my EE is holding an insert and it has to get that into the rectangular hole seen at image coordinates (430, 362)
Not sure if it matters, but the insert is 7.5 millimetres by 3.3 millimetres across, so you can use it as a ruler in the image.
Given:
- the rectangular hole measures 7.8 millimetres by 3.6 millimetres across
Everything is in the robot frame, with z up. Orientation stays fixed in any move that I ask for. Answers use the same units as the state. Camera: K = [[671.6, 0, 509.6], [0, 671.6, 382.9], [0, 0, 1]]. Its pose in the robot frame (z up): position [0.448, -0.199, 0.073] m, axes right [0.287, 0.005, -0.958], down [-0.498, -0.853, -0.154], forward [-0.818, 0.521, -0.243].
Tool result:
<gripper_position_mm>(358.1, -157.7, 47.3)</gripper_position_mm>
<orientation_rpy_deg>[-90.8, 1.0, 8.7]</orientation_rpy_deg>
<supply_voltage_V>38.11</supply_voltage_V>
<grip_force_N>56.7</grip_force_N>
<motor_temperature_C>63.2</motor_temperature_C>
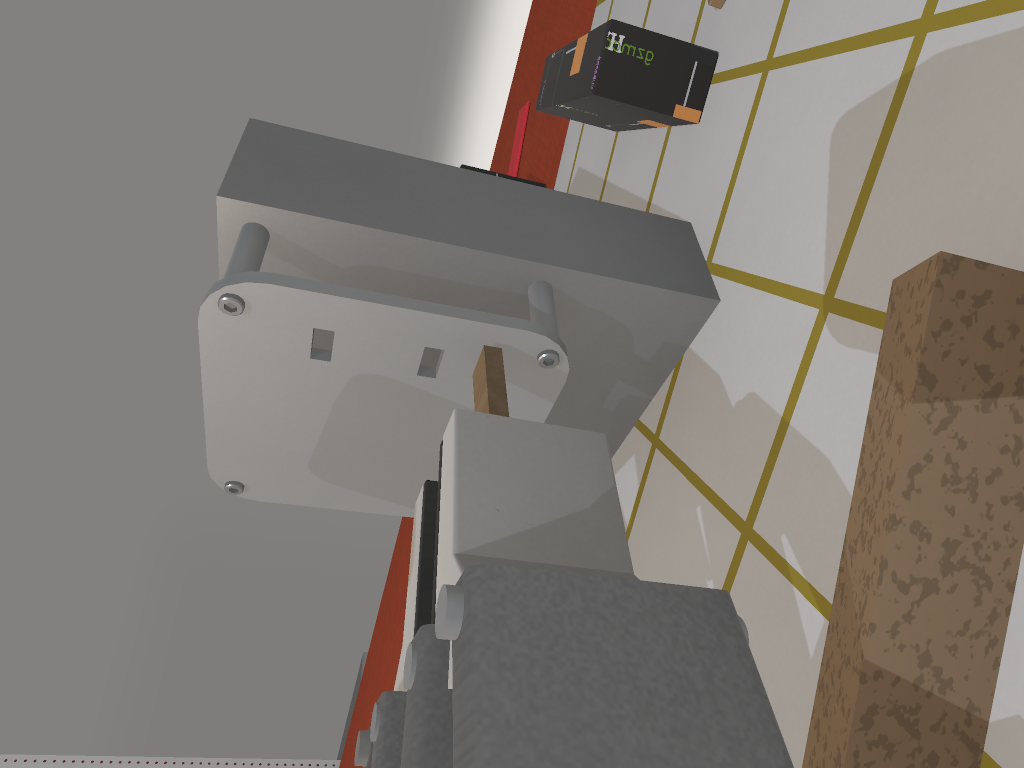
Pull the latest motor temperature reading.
63.2 C
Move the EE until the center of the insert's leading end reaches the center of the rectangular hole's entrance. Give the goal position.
(352.8, -156.6, 56.6)
